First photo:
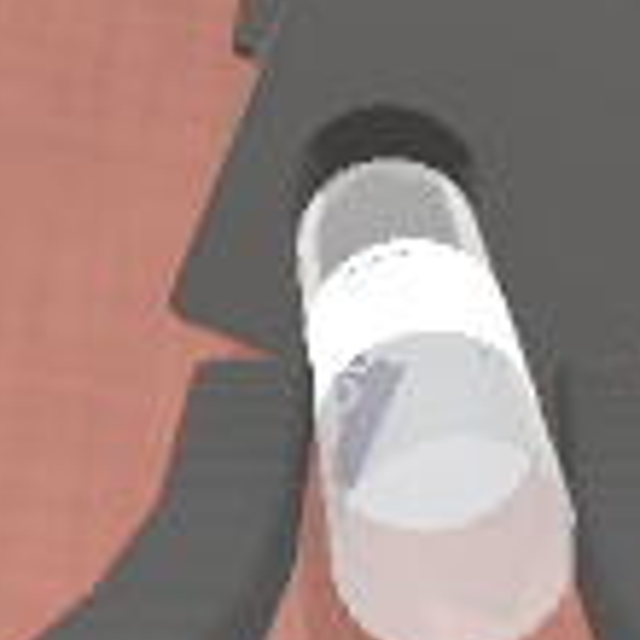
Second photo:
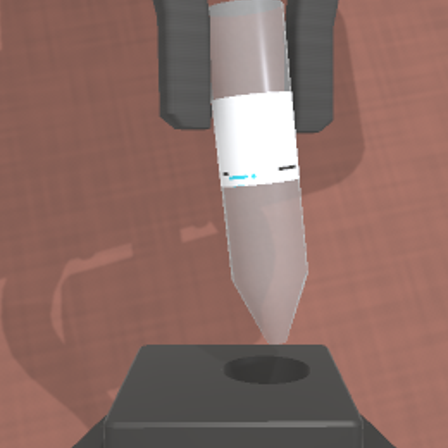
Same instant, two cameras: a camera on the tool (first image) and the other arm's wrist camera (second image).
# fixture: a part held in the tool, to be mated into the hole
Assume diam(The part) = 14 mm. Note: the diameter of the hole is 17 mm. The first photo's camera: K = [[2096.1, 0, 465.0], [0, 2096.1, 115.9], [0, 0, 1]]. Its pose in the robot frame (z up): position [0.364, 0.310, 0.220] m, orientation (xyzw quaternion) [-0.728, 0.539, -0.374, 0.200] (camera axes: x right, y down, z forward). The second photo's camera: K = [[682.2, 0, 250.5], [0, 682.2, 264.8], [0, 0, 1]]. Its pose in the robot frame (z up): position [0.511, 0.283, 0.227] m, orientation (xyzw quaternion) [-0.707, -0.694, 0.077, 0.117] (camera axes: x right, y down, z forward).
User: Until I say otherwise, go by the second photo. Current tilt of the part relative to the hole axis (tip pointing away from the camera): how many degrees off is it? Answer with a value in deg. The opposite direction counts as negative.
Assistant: 1
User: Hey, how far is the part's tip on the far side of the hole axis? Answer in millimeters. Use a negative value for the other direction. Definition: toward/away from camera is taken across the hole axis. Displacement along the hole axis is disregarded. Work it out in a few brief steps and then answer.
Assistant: The second photo: tip at [276, 341], hole at [266, 369]
The first photo: tip at [375, 189], hole at [385, 201]
Let g be the gap along the axis, d the offset away from the second photo's camera, and s the offset to the right in the second photo
s ≈ 1.9 mm
In the second photo it looks 5.1 mm out along the axis: 0.95 g + 0.31 d = 5.1
In the first photo it looks -0.9 mm out along the axis: 0.32 g + 0.89 d - 0.34 s = -0.9
Solving: g = 6.2 mm, d = -2.5 mm
Answer: -2.5
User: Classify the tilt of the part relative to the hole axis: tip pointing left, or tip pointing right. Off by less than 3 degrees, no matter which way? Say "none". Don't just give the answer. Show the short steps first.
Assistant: Tip at [276, 341]
50 mm back along its center line: [248, 63]
If it were straight, that would be at [280, 62]
The difference has a component of 32.0 px left
At about 5.78 px/mm, that's 32.0 / 5.78 = 5.5 mm
Its rear end leans asin(5.5 / 50) = 6° that way, so its tip points right
Answer: right
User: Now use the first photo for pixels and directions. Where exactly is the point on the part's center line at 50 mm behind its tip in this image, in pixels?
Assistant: [438, 472]
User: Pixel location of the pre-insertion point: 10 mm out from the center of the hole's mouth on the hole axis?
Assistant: [382, 239]
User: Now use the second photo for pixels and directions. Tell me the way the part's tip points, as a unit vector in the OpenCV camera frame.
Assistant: [0.11, 0.98, 0.18]
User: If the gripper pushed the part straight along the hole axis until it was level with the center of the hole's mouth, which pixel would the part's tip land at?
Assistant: [276, 373]
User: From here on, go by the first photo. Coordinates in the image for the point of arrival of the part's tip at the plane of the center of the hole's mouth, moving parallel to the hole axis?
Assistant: [378, 167]
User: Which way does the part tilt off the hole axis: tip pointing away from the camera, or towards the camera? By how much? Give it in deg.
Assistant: towards, 1 degree
